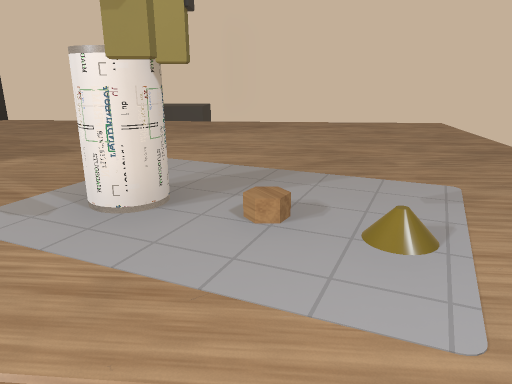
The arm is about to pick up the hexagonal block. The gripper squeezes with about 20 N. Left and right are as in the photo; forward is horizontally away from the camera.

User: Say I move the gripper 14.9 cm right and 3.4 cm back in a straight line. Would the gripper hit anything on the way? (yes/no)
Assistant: no
